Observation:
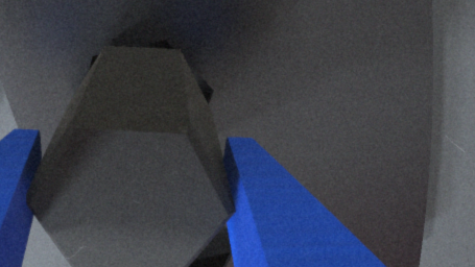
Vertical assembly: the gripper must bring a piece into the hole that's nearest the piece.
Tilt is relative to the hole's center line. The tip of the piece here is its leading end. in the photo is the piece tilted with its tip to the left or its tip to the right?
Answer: right
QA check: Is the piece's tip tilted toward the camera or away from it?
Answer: The tip is tilted 3° away from the camera.
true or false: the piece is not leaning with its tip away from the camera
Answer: false
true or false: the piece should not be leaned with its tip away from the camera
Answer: true
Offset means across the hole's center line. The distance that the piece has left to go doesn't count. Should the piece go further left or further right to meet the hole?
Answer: right
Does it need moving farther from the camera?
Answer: Yes.
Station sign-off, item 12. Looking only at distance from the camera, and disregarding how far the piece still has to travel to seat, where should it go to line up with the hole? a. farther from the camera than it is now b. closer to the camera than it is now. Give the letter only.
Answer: a
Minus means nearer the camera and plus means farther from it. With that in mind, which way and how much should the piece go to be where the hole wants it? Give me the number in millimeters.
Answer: +1.0 mm
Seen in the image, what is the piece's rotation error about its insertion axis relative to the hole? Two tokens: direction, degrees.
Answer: clockwise 16
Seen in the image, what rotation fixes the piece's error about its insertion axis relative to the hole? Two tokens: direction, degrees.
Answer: anticlockwise 16
